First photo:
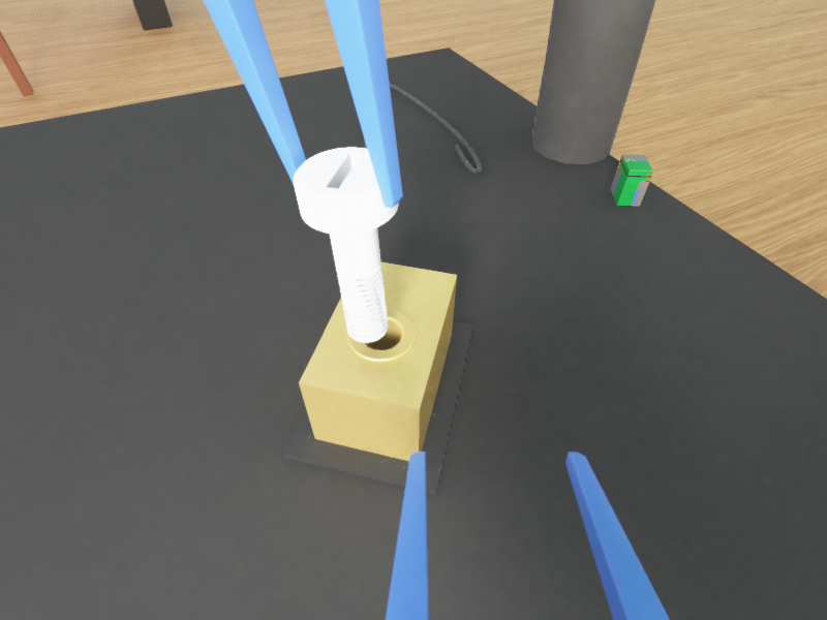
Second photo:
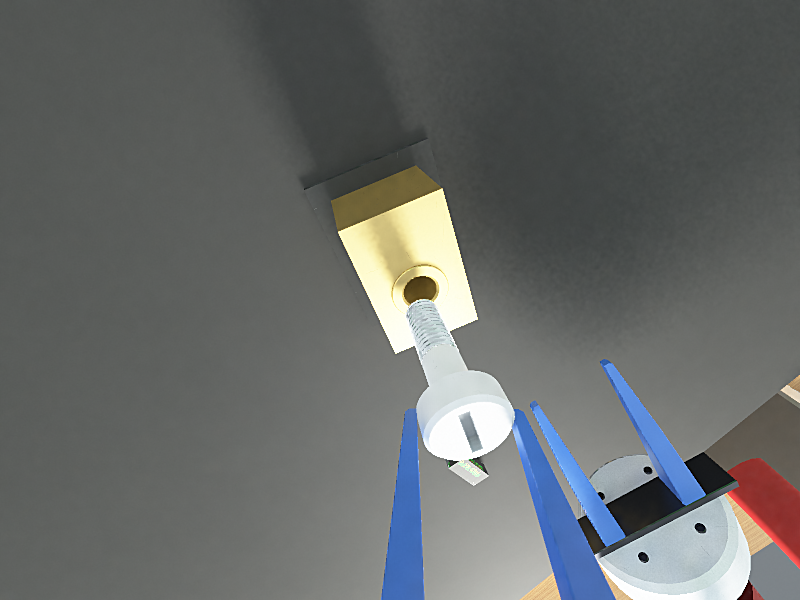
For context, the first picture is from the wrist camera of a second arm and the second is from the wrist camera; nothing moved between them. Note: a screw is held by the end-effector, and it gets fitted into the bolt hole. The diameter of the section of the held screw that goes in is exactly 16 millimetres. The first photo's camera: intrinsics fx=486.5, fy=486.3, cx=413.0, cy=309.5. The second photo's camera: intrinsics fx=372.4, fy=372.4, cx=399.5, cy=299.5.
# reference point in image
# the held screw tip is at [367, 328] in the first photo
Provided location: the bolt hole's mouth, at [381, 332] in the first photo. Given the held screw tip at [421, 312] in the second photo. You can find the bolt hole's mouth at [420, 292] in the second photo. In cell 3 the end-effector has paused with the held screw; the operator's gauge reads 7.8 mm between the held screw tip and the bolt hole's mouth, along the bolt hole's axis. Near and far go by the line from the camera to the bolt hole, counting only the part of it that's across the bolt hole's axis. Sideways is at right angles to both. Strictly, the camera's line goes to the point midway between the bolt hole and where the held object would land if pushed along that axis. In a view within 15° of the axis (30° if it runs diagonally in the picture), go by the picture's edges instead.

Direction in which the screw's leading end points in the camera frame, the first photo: [0.03, 0.70, 0.71]
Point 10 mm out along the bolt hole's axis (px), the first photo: [380, 316]
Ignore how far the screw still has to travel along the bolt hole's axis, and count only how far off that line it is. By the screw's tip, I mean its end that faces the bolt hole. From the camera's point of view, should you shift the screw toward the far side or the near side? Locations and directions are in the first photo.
The far side
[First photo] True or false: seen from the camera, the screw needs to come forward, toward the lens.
False
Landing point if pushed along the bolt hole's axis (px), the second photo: [417, 303]
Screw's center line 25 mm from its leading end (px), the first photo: [360, 280]
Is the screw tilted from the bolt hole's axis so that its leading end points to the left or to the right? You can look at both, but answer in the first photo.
Right
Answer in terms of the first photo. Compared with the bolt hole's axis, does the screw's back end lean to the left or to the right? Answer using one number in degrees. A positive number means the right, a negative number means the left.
-2
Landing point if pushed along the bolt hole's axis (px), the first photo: [369, 341]
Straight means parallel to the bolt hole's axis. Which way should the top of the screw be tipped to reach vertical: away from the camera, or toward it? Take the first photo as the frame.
toward
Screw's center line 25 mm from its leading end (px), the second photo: [435, 346]
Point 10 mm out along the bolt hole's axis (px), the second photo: [426, 303]
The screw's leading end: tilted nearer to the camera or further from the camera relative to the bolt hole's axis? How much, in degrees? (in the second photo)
1° further
